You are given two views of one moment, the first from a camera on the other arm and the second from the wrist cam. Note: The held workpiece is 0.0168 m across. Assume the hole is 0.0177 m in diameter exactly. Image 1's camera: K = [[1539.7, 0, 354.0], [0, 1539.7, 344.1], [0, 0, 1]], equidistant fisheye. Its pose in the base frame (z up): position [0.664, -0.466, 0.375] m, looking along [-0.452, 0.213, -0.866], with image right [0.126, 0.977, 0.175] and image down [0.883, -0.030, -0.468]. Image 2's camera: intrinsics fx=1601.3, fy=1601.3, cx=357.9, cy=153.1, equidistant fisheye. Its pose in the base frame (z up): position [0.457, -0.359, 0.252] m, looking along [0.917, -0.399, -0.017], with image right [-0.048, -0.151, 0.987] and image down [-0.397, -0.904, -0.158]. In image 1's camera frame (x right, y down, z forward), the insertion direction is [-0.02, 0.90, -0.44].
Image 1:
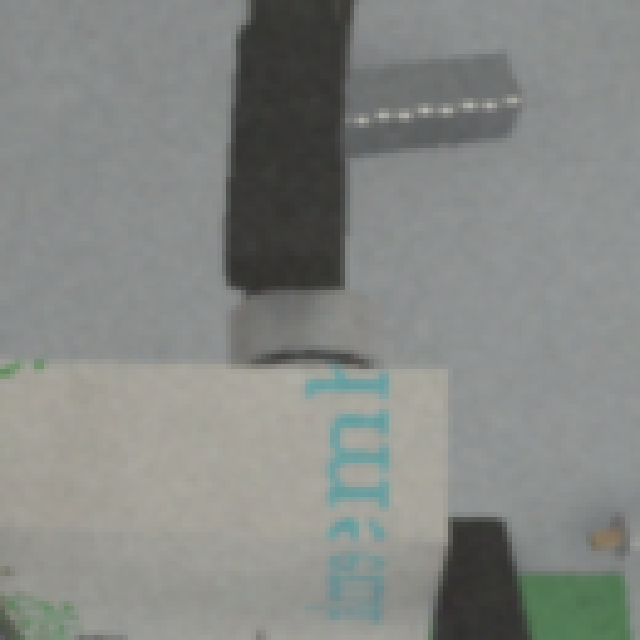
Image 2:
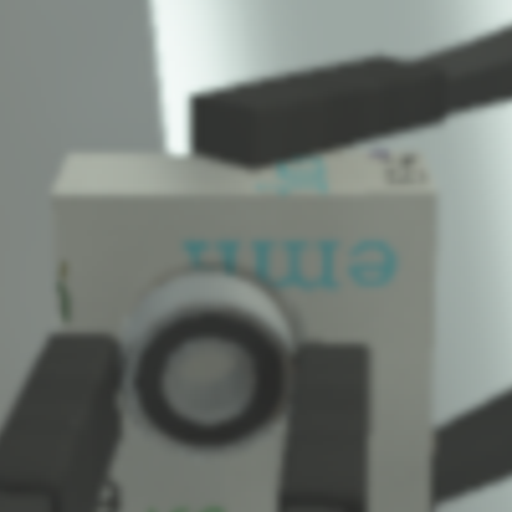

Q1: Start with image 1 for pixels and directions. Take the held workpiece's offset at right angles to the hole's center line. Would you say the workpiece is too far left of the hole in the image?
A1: No
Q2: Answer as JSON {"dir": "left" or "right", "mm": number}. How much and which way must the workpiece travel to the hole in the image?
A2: {"dir": "left", "mm": 3.9}
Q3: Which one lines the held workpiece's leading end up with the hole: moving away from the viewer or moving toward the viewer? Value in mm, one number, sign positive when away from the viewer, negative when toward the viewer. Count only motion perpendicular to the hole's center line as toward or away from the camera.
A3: -0.3
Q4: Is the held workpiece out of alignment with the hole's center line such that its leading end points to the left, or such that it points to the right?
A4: Right
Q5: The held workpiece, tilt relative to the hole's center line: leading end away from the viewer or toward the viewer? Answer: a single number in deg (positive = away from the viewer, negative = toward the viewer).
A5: +4
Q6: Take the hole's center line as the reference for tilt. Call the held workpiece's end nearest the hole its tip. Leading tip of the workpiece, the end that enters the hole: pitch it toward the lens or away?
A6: Toward the lens
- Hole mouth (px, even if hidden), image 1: (266, 462)
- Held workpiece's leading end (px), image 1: (307, 375)
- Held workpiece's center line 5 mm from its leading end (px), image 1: (306, 331)
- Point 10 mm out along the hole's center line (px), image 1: (270, 374)
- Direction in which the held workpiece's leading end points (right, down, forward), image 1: [0.03, 0.93, -0.37]
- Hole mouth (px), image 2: (213, 349)
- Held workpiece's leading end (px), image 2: (205, 352)
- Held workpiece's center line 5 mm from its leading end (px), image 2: (208, 374)
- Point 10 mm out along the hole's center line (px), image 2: (211, 387)
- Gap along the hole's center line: 10.3 mm
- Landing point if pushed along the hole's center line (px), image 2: (208, 315)
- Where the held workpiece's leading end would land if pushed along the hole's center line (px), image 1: (304, 465)
